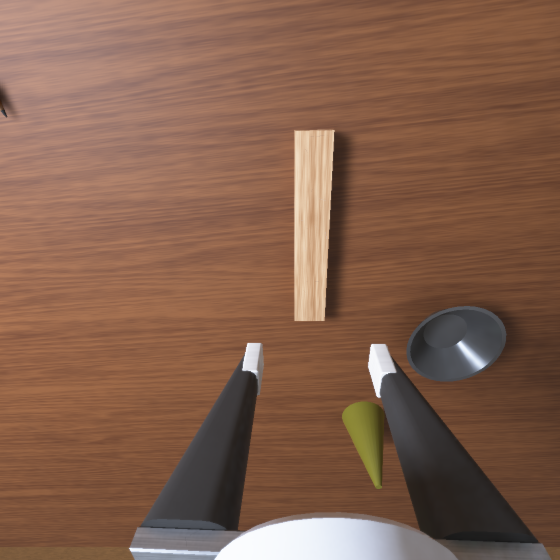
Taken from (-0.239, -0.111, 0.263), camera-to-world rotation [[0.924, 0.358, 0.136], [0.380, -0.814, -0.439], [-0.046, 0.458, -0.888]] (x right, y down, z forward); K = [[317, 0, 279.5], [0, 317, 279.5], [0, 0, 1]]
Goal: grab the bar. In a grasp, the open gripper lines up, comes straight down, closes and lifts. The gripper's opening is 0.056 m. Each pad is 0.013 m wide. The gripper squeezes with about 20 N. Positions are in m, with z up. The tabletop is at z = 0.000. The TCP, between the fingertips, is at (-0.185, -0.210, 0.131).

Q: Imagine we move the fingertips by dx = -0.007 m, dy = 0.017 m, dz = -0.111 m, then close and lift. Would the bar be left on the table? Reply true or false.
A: true
